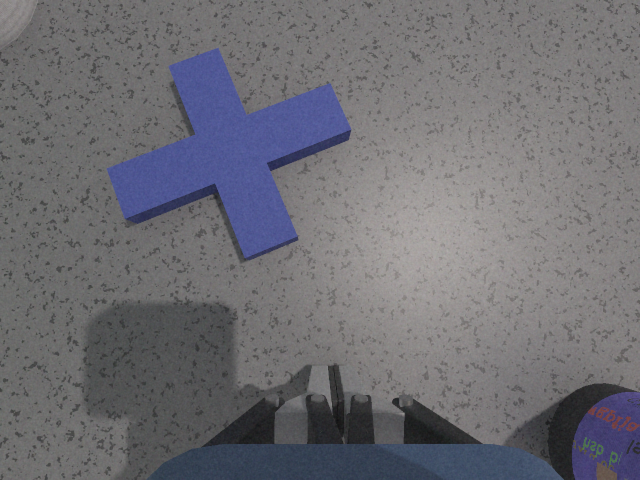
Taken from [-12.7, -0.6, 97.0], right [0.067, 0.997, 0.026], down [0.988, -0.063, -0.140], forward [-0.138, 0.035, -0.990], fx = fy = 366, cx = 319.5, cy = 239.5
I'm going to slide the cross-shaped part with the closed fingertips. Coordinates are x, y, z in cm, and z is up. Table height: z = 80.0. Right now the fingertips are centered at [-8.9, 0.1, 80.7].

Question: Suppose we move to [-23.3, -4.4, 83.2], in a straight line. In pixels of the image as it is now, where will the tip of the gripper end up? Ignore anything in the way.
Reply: [201, 37]

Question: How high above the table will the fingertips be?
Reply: 3.2 cm

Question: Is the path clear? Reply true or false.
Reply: true

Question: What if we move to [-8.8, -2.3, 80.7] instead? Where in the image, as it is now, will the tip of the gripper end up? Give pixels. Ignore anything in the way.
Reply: [277, 387]
